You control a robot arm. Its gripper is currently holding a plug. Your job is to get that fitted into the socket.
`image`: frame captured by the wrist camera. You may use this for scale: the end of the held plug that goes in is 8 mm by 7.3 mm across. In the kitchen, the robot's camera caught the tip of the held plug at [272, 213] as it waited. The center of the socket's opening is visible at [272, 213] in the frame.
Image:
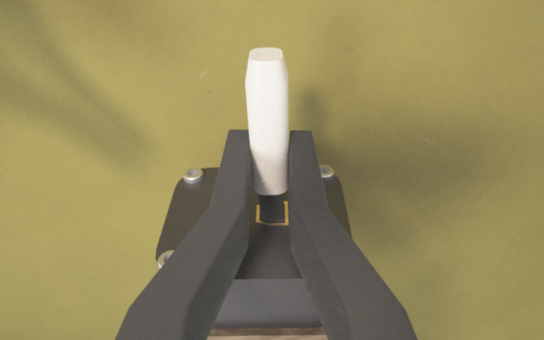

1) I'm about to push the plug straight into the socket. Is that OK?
Yes. It's lined up and straight, so guide it straight in.
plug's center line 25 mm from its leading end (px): [269, 147]
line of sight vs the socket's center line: 45.7 degrees
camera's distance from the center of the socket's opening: 12.5 cm
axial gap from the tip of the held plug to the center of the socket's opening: 0.0 cm
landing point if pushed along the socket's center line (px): [272, 213]
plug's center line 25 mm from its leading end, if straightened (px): [269, 147]
